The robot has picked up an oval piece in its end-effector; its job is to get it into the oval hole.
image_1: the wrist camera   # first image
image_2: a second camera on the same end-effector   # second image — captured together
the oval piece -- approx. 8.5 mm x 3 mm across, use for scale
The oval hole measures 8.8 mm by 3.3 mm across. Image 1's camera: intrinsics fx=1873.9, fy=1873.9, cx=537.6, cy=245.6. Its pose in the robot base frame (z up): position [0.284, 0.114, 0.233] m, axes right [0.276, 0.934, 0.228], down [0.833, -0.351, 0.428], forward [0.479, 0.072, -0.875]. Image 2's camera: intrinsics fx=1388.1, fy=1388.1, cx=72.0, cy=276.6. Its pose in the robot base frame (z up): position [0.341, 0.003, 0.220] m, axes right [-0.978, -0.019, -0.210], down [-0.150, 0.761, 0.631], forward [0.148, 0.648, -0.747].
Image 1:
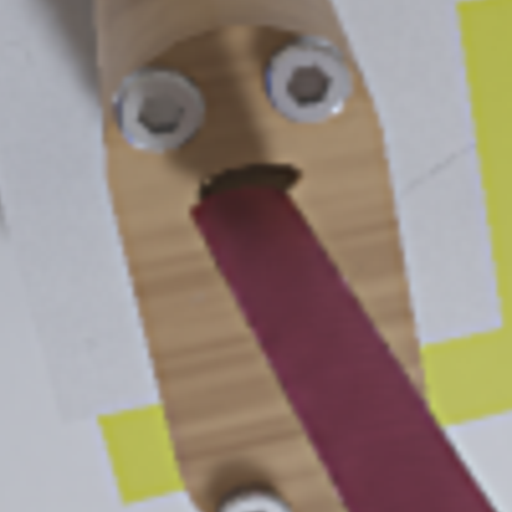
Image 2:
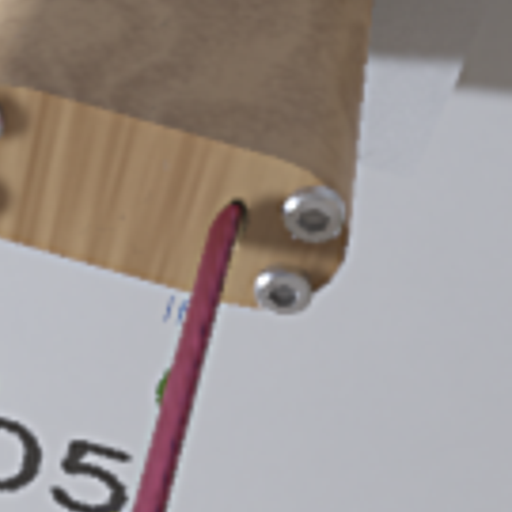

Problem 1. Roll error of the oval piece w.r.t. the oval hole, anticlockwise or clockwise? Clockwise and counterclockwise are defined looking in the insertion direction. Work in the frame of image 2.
Clockwise

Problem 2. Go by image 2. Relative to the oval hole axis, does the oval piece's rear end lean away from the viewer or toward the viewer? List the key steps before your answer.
If it were straight, the oval piece would be seen about 38° from end-on
It's seen about 46° from end-on
Its rear end leans 46 - 38 = 8° away from the viewer, so its tip points toward the viewer
Final answer: Away

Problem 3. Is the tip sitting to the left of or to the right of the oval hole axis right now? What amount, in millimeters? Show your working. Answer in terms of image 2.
Tip at (224, 227), oval hole at (231, 227)
Gap along the axis ≈ 1.8 mm
Pushed straight in, it lands at (225, 218)
Its miss has a component of 6.8 px to the left
Scale that way ≈ 8.55 px/mm
Offset = 6.8 / 8.55 = 0.8 mm
Final answer: Left, 0.8 mm

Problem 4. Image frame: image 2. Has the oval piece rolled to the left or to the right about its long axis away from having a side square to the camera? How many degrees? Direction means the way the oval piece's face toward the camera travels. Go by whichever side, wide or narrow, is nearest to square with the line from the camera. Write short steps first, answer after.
Across its tip, its midline runs from (212, 222) to (236, 232)
Square to the camera, that would run from (211, 224) to (236, 230)
So it's rolled about 10° to the right
Final answer: Right, 10 deg

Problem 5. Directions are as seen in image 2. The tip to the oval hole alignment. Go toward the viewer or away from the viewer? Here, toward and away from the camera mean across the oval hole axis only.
Away

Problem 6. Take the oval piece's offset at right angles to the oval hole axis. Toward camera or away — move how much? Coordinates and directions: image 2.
1.2 mm away from the camera.
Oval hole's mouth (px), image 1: (249, 184)
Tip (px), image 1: (240, 205)
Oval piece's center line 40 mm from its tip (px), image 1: (385, 451)
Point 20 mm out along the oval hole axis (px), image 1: (274, 292)
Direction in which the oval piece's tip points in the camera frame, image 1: [-0.37, -0.41, 0.83]
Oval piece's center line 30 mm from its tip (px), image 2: (169, 432)
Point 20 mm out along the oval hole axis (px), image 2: (207, 340)
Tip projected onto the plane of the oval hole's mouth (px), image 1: (238, 196)
